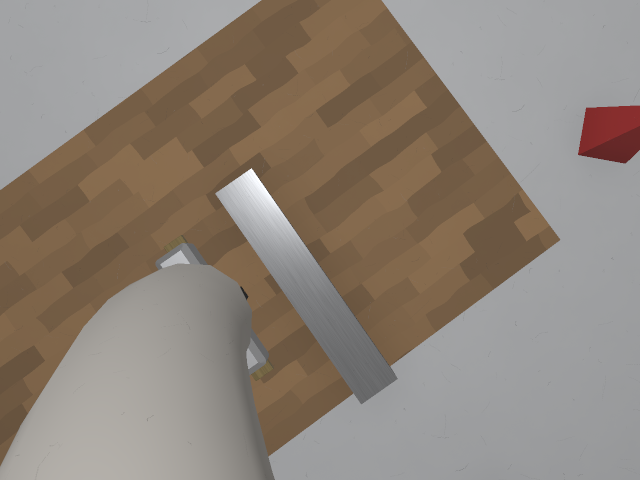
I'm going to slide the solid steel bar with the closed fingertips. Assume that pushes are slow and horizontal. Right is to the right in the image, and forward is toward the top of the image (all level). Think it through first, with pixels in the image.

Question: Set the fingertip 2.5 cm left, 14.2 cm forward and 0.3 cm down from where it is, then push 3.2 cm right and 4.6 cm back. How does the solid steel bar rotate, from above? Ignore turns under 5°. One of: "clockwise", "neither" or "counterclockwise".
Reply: Center of mass: (306, 284)
Path: (214, 151) to (246, 197)
Looking along the push, its line passes 0.1 cm right of the center of mass.
That leaves almost no lever to turn it.
Answer: neither
